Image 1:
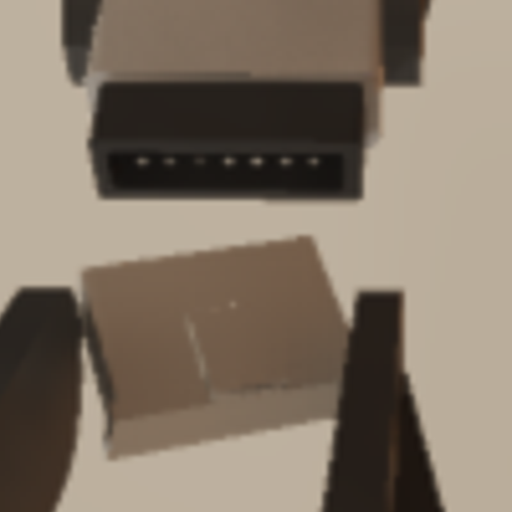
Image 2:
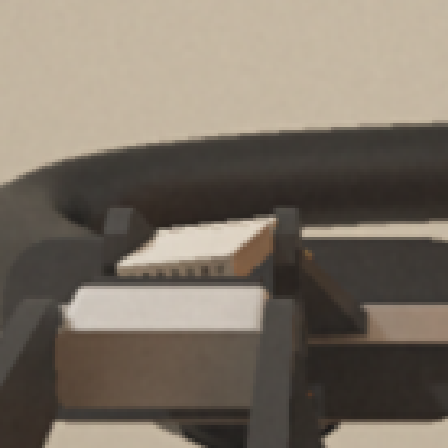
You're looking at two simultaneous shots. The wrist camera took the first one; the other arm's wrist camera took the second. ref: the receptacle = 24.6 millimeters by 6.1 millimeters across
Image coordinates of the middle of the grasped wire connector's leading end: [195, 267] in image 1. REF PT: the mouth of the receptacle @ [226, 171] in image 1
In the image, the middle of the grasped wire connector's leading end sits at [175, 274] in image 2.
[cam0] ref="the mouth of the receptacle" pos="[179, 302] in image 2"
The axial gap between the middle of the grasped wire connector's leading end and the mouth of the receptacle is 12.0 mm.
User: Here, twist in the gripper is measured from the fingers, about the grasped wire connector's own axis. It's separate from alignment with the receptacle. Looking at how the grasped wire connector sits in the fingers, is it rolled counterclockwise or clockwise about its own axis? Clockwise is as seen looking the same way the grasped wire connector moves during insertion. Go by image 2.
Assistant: Clockwise

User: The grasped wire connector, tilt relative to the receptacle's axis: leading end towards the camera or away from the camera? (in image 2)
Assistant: Away

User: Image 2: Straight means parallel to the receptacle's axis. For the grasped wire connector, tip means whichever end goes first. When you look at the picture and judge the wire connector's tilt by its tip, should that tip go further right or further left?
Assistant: The tip should go further right.

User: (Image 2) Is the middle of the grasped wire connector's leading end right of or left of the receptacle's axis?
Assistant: Left

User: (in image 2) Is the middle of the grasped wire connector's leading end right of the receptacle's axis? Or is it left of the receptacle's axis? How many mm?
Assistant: 2.0 mm left

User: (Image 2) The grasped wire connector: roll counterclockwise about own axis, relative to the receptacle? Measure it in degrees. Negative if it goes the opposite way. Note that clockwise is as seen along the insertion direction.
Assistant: -14
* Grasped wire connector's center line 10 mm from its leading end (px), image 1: [222, 348]
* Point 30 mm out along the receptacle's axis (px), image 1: [194, 425]
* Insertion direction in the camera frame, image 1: [0.00, -0.66, 0.75]
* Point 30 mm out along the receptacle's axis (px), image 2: [197, 239]
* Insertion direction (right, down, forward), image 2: [0.00, 0.21, -0.98]
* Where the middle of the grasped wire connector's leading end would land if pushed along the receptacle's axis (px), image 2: [167, 301]
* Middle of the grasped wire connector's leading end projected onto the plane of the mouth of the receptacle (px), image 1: [207, 172]

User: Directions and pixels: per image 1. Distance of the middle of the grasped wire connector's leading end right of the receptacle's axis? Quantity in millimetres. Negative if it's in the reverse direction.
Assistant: -1.9

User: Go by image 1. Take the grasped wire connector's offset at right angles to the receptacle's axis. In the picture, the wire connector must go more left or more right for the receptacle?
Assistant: More right
